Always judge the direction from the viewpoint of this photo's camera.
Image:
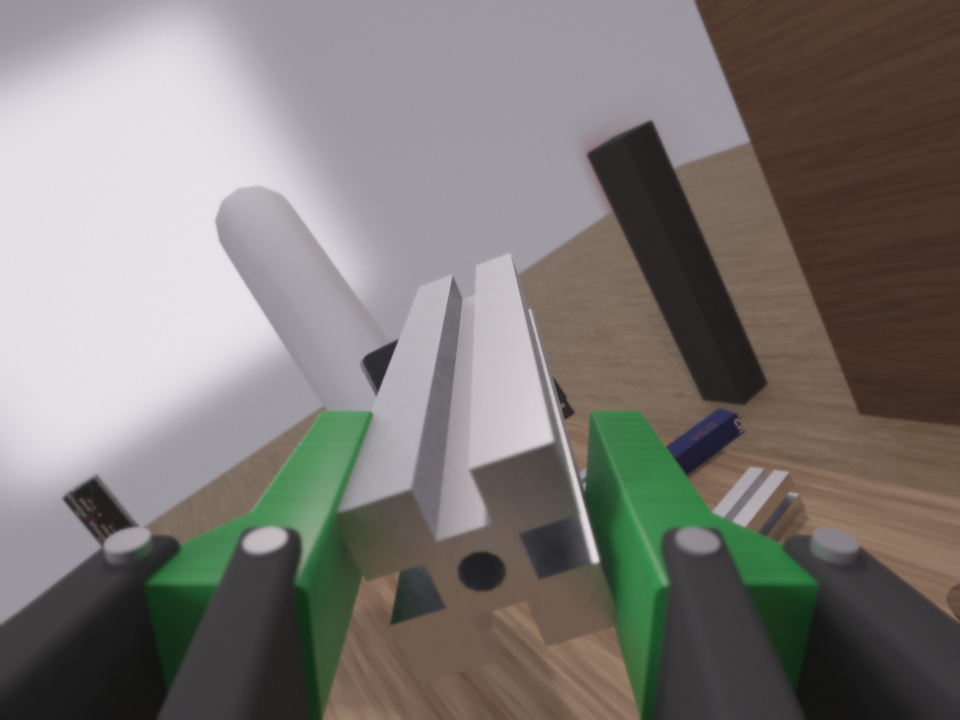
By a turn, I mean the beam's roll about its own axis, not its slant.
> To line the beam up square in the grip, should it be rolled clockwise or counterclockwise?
Clockwise
